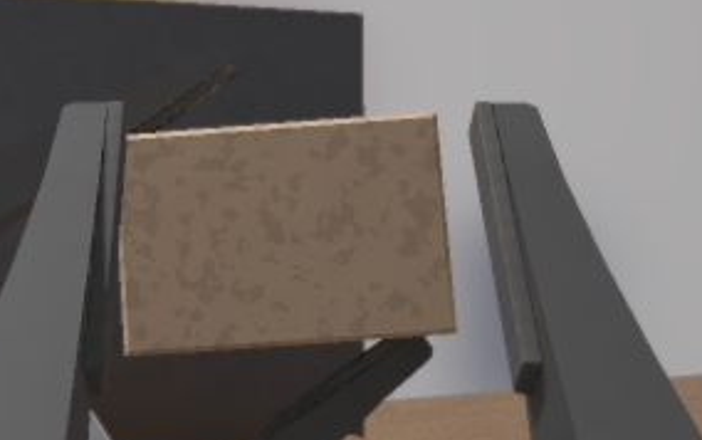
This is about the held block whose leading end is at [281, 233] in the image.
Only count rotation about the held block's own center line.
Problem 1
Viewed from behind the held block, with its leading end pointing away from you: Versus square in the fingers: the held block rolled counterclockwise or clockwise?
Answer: counterclockwise
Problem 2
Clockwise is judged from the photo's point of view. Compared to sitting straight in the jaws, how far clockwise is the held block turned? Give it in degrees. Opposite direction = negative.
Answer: 31
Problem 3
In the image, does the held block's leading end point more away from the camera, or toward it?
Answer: toward
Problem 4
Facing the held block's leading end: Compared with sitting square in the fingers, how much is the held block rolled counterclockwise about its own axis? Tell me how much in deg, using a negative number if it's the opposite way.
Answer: -31
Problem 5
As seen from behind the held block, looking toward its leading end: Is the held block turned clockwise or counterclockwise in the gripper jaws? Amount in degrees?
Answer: counterclockwise, 31 degrees
